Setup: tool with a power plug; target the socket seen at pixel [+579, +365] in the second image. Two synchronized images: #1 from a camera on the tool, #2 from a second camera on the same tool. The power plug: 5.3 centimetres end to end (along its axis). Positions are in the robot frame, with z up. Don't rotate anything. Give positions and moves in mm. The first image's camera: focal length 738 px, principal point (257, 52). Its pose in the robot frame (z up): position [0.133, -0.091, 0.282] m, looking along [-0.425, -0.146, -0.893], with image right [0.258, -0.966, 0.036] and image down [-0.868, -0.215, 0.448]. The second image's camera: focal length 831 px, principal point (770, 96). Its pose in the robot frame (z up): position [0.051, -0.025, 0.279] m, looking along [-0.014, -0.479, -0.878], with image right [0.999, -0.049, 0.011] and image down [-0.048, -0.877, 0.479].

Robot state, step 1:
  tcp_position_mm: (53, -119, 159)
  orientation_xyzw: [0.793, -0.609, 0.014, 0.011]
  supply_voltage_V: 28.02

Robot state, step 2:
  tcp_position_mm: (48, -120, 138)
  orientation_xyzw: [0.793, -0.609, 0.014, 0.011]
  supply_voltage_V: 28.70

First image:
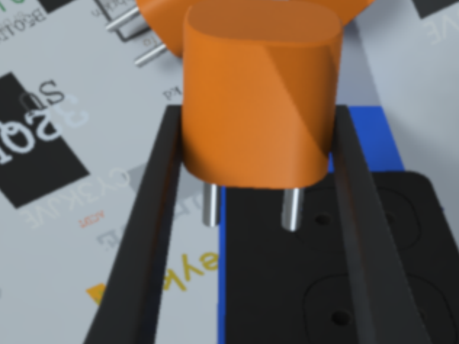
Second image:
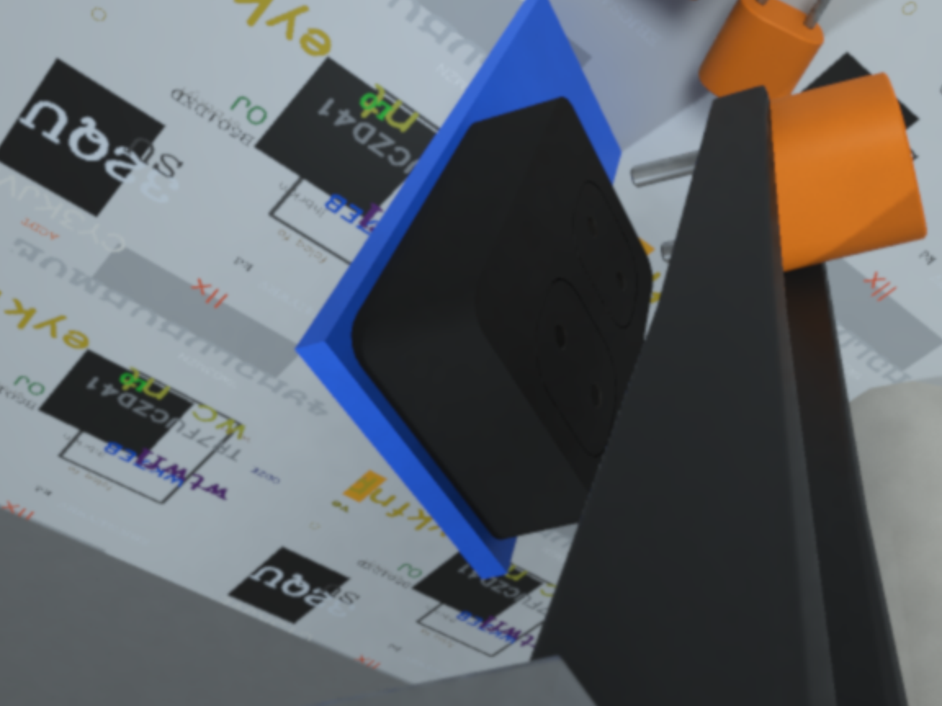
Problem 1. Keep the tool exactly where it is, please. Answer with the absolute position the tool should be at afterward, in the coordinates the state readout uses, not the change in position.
(48, -120, 138)
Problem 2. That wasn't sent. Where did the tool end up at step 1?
(53, -119, 159)
